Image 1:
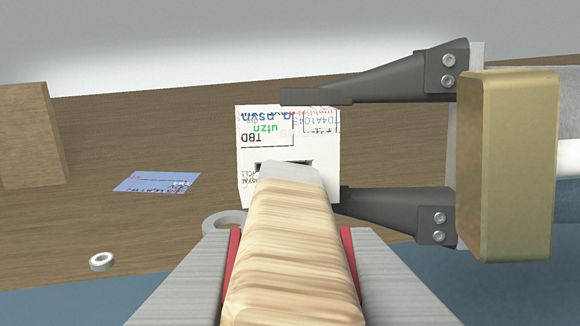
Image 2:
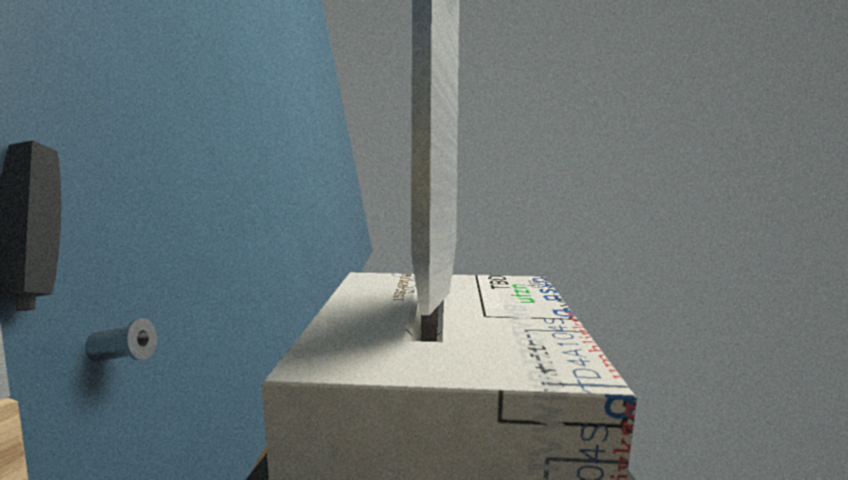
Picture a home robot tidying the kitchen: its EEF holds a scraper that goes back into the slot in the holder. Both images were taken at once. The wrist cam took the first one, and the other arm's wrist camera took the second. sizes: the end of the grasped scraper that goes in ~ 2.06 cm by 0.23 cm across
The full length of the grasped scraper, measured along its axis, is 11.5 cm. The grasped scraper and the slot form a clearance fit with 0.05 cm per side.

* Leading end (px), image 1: (289, 164)
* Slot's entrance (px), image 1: (284, 167)
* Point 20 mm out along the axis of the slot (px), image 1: (293, 179)
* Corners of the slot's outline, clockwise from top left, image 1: (256, 164), (312, 161), (312, 170), (256, 172)
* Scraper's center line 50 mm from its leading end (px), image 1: (290, 203)
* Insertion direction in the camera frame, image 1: [-0.16, -0.20, 0.97]
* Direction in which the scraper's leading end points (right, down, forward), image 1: [0.00, -0.21, 0.98]
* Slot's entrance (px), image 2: (427, 306)
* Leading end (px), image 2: (436, 302)
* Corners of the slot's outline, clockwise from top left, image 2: (421, 283), (440, 283), (436, 339), (410, 338)
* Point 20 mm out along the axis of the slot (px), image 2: (428, 169)
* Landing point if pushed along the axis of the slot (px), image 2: (436, 311)
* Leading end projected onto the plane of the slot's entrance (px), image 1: (289, 163)

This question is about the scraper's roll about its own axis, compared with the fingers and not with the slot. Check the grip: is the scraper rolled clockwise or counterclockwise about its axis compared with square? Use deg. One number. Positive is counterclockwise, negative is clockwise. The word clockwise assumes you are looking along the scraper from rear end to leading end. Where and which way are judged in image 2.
-9.7

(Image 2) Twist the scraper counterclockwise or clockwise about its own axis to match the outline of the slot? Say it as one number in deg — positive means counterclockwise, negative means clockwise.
+9.7

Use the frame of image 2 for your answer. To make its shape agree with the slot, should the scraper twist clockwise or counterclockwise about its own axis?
Counterclockwise

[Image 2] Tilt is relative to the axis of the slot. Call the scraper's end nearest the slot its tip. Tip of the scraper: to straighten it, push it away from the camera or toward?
Away

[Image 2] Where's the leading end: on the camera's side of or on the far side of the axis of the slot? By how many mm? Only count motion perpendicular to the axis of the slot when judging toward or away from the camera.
Camera's side, 2 mm

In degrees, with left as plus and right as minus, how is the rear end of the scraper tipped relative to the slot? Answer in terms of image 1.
+9.1°

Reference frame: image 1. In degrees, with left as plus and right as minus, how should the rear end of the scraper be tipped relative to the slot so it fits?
-9.1°
